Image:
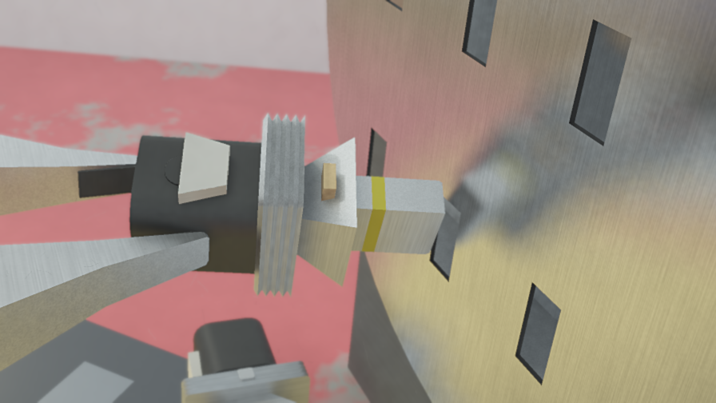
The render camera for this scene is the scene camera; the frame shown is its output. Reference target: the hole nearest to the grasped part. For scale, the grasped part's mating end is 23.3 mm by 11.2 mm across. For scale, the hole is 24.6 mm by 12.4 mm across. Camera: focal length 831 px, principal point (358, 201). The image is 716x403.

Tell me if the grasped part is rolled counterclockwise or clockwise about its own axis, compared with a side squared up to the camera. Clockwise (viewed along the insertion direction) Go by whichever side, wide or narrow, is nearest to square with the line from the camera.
Counterclockwise
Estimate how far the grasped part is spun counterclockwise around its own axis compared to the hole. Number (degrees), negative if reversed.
-26.4
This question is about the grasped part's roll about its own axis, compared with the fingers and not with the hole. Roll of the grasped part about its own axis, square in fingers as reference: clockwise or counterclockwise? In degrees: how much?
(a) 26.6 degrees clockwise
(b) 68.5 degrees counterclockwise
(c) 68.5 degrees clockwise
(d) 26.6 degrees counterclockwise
a
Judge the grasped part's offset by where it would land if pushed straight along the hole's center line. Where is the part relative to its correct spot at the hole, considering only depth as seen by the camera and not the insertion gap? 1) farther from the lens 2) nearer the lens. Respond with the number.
2
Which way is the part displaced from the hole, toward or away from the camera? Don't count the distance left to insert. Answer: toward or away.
toward
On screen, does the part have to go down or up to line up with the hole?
Down
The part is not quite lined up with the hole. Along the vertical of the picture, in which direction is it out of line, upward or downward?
Upward
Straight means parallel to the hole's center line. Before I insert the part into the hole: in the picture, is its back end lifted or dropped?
Lifted
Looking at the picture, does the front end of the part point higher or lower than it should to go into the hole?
lower
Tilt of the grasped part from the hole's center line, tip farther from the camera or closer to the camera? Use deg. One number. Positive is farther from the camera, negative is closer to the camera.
-16.2
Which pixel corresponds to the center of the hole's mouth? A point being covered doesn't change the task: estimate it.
(444, 237)
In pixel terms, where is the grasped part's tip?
(435, 218)
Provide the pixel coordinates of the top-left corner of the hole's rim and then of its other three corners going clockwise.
(439, 192), (460, 213), (448, 282), (429, 260)
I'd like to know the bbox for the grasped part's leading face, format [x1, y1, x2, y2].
[427, 182, 445, 252]
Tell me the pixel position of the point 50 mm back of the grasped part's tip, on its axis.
(267, 209)
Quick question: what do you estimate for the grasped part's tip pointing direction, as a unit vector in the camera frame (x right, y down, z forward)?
[0.99, 0.06, 0.12]
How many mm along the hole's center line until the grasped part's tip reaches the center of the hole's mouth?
3.4 mm
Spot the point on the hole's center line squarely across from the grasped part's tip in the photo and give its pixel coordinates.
(434, 239)
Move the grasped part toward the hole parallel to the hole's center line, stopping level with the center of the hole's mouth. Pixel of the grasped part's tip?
(445, 217)
